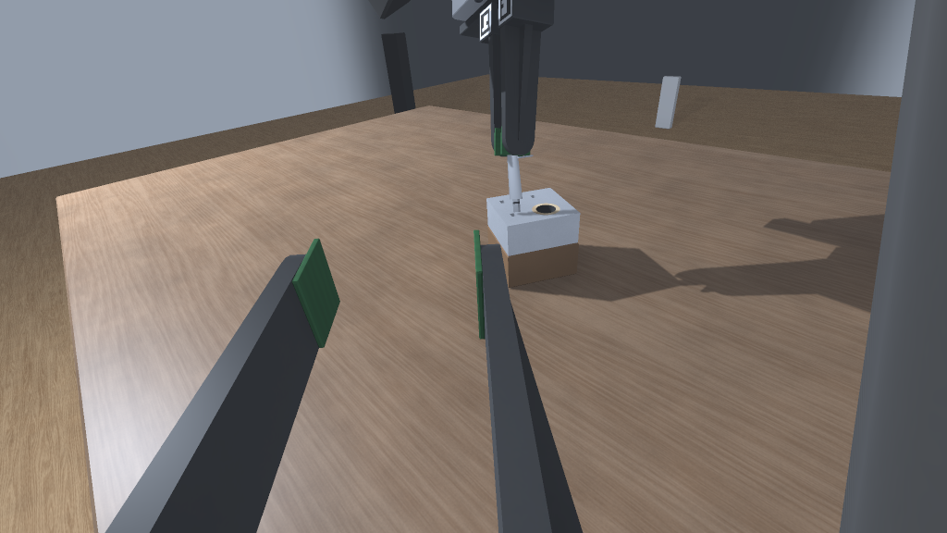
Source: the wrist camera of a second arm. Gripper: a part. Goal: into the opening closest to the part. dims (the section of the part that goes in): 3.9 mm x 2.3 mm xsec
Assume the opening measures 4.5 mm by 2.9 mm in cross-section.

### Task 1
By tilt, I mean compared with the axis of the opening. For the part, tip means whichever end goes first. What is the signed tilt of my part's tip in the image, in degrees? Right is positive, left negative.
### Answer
3.5°
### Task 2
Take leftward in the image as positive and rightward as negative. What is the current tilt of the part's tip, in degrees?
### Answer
-3.5°
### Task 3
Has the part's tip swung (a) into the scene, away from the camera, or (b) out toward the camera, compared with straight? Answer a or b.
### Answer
b
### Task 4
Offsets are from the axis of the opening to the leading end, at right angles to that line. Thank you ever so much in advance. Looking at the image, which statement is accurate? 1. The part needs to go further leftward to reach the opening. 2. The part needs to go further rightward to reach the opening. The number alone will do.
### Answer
1
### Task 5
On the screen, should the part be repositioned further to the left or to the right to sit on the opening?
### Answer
It should be repositioned further to the left.
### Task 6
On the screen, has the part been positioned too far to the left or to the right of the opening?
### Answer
It has been positioned too far to the right.
